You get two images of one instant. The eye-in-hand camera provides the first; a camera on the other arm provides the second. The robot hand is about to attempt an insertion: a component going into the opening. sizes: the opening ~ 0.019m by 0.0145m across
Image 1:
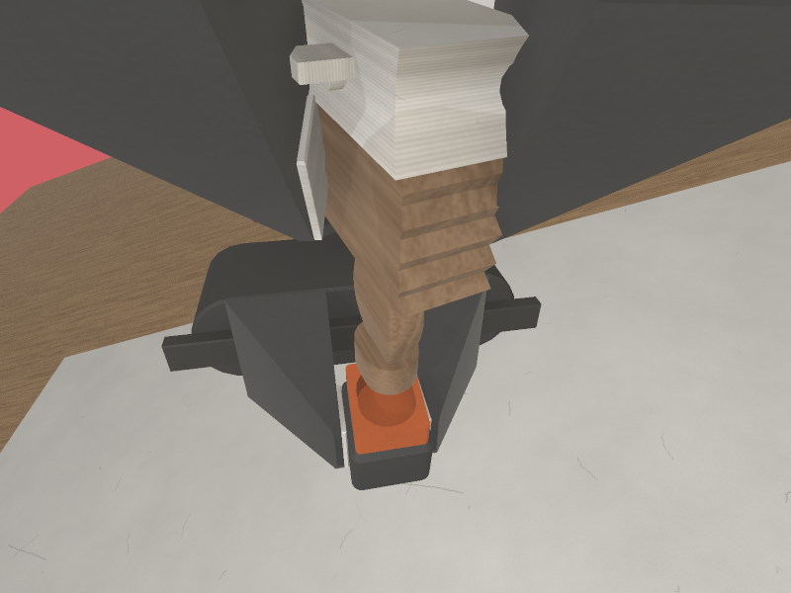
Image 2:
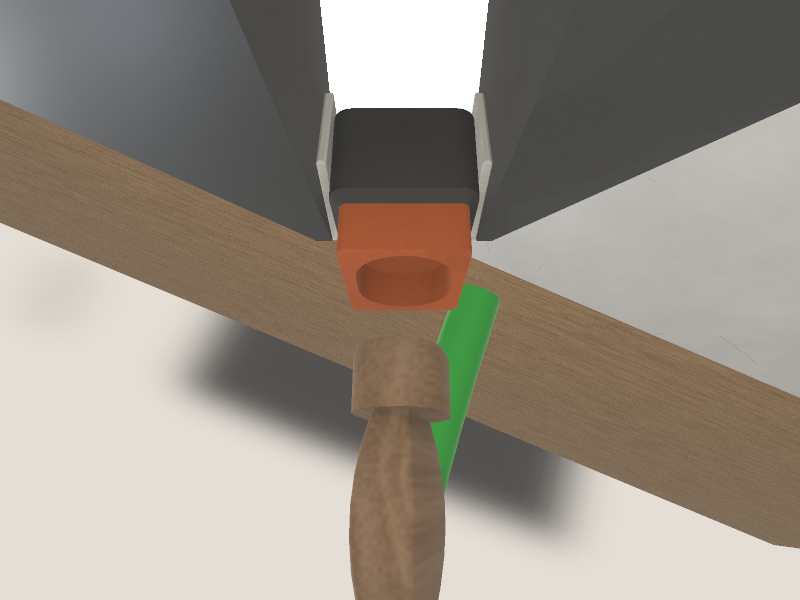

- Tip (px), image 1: [385, 367]
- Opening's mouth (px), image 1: [385, 394]
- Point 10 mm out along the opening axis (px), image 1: [386, 368]
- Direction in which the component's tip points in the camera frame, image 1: [-0.03, 0.75, 0.66]
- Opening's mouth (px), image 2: [404, 284]
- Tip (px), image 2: [402, 352]
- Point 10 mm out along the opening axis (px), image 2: [404, 346]
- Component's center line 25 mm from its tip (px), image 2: [402, 543]
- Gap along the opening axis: 10.8 mm
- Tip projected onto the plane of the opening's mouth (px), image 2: [402, 285]
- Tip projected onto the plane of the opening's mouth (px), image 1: [385, 395]

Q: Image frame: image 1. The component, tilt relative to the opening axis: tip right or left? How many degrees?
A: 0°

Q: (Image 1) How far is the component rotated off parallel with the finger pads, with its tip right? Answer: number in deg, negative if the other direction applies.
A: -1

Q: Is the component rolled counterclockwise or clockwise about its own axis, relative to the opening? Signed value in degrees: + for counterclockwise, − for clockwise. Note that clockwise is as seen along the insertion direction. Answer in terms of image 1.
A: 16

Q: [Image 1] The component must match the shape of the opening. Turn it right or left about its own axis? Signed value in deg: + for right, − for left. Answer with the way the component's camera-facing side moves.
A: -16

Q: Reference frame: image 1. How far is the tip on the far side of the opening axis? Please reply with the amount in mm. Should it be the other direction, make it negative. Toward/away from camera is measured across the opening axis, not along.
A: -0.4

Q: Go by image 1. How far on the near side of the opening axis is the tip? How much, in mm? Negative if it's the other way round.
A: 0.4

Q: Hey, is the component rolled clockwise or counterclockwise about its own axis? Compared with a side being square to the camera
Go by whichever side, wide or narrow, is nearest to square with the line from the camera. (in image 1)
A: Counterclockwise

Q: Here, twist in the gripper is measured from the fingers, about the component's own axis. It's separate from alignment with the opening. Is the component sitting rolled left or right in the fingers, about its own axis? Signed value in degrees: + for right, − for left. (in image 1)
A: 27
